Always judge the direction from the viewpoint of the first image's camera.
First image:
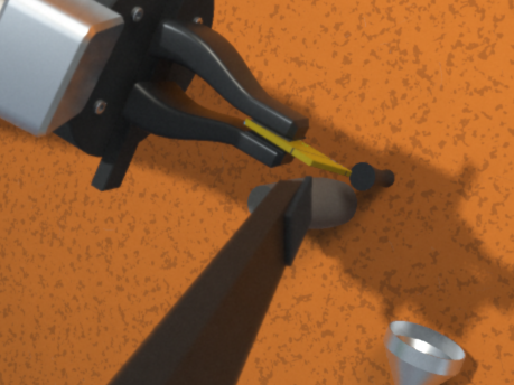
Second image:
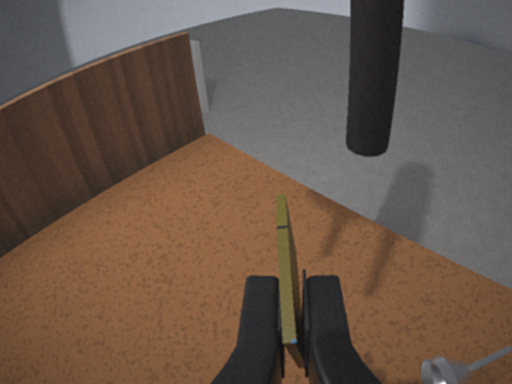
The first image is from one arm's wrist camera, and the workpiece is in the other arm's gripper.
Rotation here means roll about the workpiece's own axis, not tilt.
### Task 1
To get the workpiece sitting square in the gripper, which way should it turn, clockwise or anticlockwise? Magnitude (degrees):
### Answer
Anticlockwise, 6 deg
